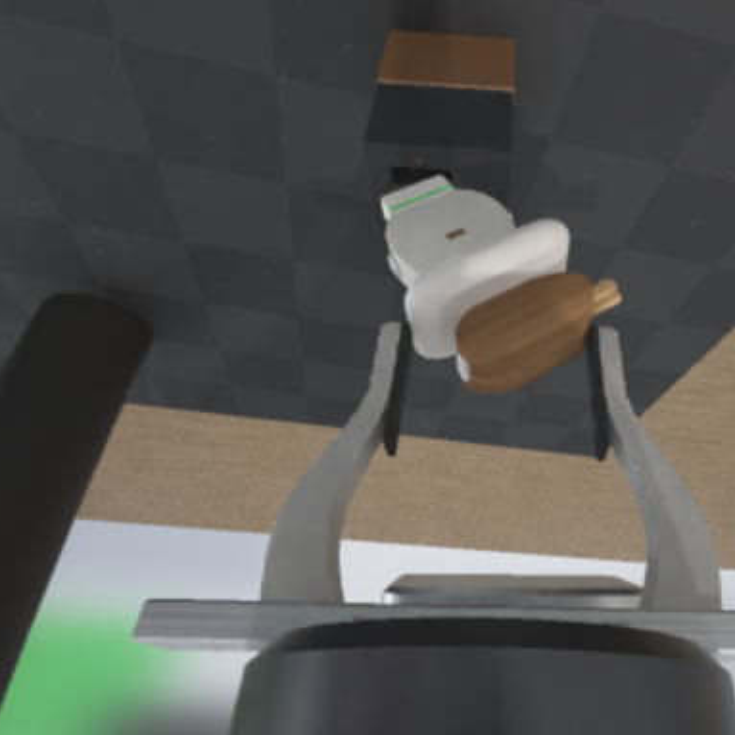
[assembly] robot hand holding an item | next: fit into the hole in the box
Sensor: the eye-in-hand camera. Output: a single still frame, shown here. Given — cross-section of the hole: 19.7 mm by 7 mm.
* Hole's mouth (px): [420, 178]
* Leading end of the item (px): [412, 194]
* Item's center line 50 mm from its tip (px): [506, 307]
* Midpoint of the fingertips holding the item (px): [499, 330]
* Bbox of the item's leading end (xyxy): [381, 175, 441, 214]
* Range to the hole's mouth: 18.1 cm
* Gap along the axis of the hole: 14.8 mm
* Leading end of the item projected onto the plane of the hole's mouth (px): [417, 161]
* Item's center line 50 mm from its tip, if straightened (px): [387, 340]

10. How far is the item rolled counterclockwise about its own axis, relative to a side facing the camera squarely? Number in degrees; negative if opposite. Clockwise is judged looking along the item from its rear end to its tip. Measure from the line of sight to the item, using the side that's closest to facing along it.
-24

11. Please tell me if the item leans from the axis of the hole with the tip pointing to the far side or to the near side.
Far side

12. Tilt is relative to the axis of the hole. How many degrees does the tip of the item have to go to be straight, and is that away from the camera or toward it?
13°, toward the camera

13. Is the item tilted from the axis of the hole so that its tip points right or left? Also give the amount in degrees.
Left, 32°

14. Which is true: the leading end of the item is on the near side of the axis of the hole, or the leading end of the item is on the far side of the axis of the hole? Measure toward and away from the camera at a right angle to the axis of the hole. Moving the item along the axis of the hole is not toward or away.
Near side
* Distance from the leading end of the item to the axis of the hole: 6.6 mm
